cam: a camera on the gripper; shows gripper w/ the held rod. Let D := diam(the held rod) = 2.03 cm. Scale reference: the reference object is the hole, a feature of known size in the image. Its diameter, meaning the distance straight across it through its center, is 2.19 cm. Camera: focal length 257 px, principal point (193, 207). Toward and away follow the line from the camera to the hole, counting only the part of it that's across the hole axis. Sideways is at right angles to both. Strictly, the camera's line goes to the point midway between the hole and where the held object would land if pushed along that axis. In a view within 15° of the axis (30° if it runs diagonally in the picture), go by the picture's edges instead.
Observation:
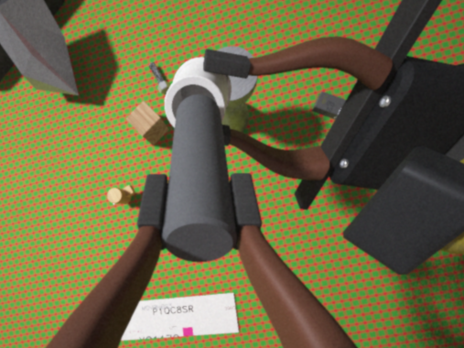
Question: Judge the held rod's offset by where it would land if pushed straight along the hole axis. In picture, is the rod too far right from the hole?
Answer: Yes

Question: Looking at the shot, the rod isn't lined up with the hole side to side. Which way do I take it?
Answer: Left

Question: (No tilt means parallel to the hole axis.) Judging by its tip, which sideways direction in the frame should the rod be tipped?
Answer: Right

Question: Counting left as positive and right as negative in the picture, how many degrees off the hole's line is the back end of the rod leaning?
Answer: -10°

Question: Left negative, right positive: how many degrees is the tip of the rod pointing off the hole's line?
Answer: -10°
